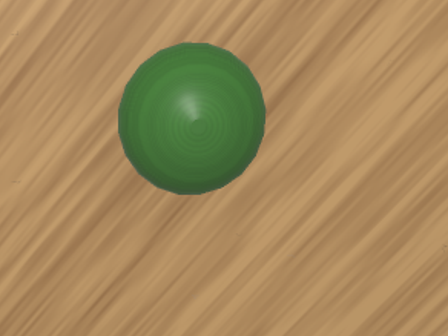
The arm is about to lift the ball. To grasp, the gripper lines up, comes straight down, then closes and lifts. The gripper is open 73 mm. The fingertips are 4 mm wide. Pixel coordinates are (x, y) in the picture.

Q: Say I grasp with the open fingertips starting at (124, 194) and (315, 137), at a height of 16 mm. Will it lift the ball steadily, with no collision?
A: No
